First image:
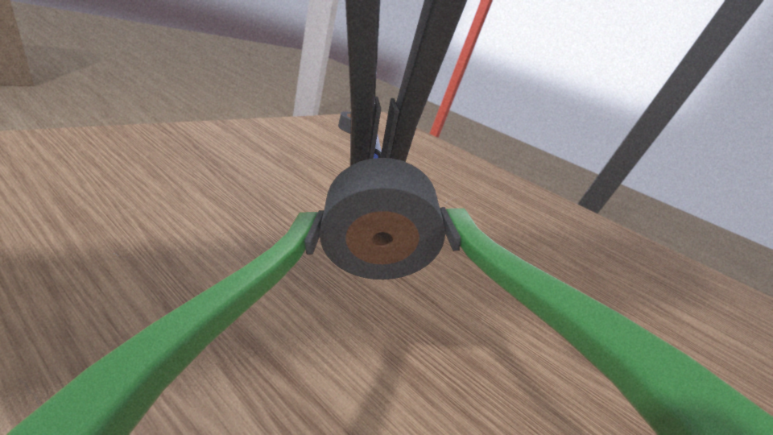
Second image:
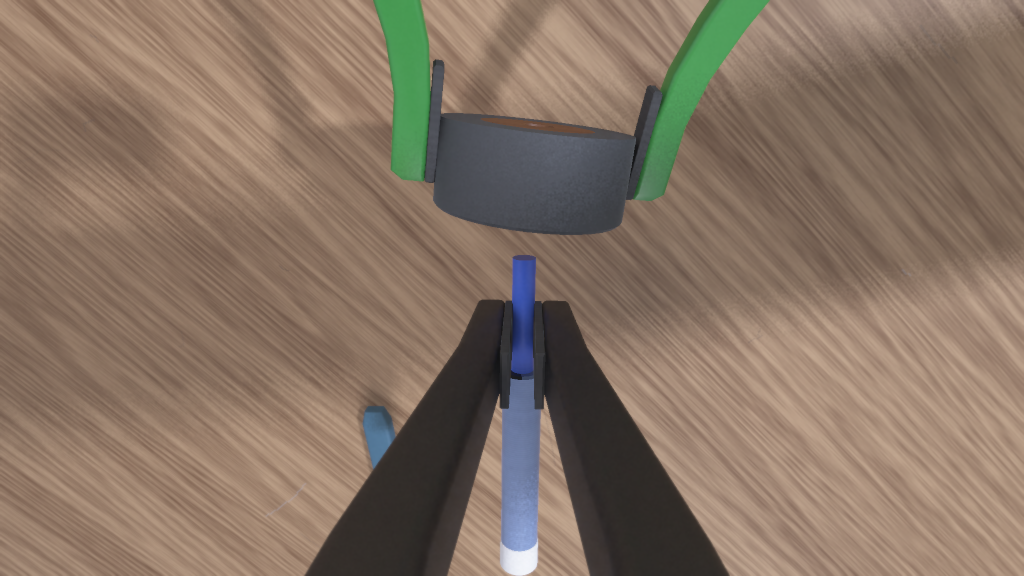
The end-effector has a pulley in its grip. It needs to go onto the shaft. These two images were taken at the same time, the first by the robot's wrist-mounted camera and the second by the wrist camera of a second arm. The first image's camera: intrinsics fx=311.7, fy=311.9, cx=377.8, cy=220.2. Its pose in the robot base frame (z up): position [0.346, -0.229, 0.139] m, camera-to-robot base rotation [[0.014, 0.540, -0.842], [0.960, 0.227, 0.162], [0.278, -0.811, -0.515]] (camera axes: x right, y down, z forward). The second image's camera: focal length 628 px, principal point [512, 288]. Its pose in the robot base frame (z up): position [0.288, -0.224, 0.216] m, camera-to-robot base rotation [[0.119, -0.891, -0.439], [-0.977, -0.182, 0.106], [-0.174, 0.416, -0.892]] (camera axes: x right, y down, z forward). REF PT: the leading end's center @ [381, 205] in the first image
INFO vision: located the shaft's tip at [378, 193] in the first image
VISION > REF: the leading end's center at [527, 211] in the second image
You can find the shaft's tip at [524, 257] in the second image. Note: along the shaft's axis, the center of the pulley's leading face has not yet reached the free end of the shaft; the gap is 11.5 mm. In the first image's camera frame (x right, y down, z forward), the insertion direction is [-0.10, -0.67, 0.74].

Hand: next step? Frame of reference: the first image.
Tilt the pulley's back end 5° right and 2° farther from the camera, pivoting on its leading end. Shift the pulley 3 mm farther from the camera. Then push it straight on.
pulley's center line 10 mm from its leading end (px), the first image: [382, 222]
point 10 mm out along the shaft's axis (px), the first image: [381, 208]
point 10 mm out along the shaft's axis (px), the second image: [525, 215]
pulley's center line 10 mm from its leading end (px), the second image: [532, 166]
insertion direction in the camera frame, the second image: [-0.01, 0.95, 0.30]
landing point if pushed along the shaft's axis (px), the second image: [526, 260]
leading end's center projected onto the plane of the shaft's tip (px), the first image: [378, 188]
